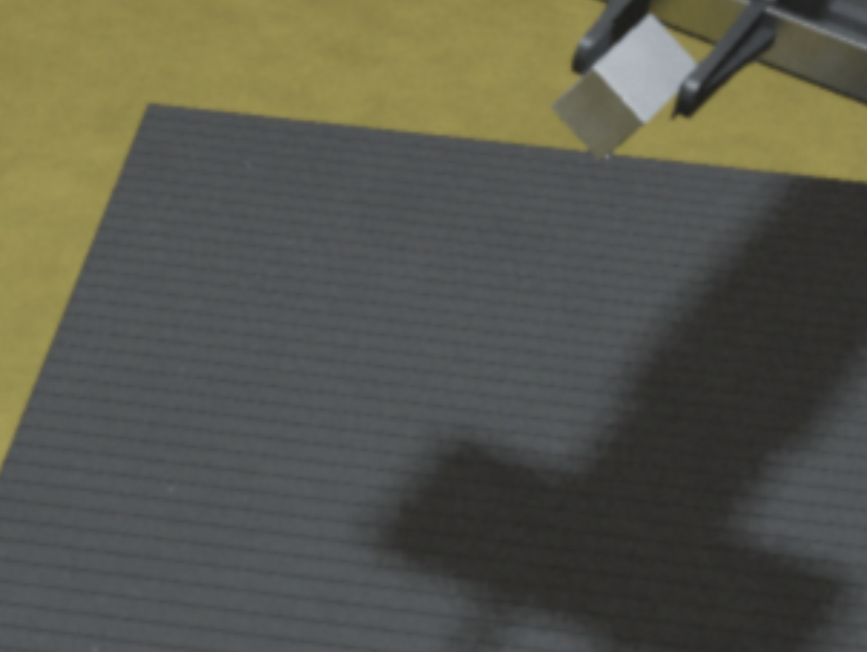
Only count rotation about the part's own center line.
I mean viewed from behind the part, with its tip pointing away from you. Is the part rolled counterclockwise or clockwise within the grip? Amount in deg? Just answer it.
Counterclockwise, 29 degrees
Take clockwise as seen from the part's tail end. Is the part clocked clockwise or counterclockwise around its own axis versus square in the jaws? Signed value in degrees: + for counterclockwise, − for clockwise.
29
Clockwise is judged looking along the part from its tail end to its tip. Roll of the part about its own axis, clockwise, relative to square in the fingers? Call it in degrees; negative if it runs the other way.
-29
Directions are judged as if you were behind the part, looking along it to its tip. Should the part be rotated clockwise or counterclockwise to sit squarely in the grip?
Clockwise
